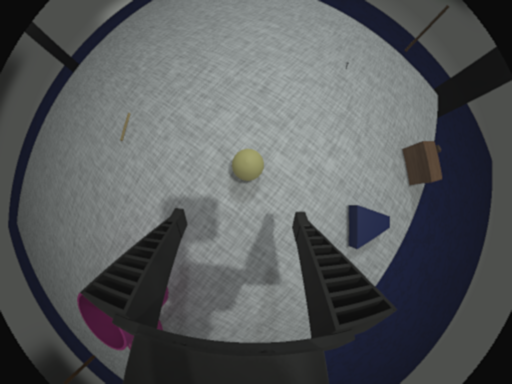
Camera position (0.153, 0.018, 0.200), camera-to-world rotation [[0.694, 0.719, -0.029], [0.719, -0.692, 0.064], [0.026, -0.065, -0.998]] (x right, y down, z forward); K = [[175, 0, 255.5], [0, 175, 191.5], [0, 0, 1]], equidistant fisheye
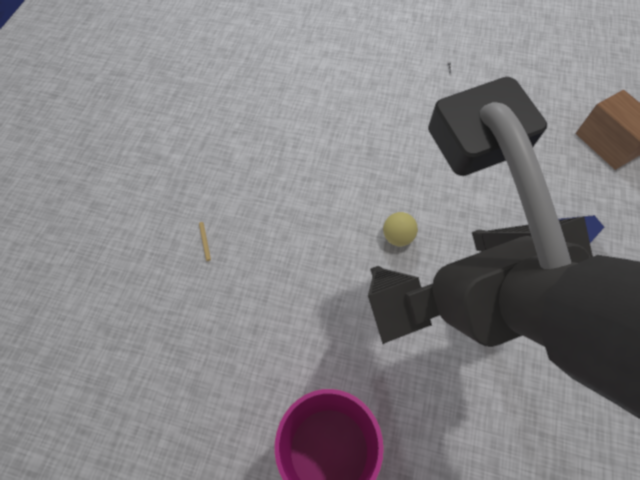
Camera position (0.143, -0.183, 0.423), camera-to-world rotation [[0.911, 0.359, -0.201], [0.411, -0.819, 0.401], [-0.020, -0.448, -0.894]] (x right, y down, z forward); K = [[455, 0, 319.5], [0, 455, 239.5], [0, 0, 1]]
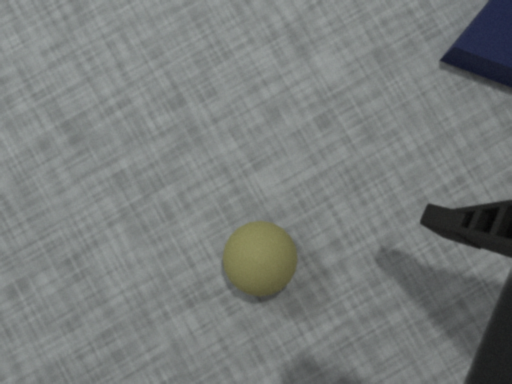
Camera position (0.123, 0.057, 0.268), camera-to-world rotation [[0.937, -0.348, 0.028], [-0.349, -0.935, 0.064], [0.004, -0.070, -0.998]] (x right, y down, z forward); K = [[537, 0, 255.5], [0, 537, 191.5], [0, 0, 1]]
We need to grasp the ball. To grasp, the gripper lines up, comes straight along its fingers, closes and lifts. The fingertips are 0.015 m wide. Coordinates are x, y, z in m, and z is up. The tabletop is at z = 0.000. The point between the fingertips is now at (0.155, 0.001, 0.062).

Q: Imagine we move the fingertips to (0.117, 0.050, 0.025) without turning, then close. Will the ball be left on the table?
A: No.

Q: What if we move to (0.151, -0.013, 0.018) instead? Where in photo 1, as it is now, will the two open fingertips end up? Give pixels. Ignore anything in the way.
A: (189, 220) and (270, 223)

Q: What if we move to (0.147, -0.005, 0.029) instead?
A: (188, 212) and (275, 215)

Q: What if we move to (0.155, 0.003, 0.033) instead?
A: (197, 213) and (287, 215)
